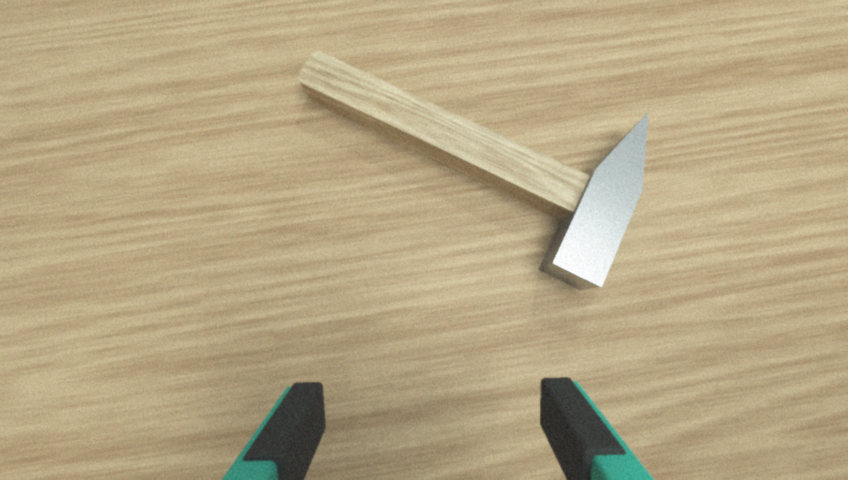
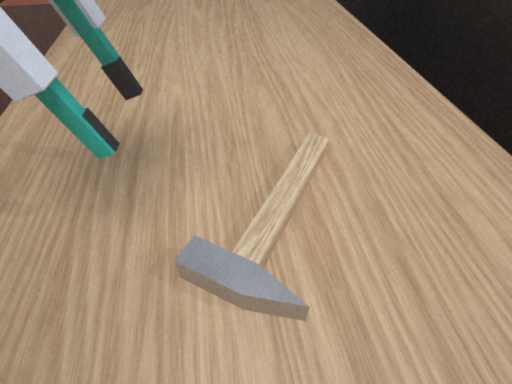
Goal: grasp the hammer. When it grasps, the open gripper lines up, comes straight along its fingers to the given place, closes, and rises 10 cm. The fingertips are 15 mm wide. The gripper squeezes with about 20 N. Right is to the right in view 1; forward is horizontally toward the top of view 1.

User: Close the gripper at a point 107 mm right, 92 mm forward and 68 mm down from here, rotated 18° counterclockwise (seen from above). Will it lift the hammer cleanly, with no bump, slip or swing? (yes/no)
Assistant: no
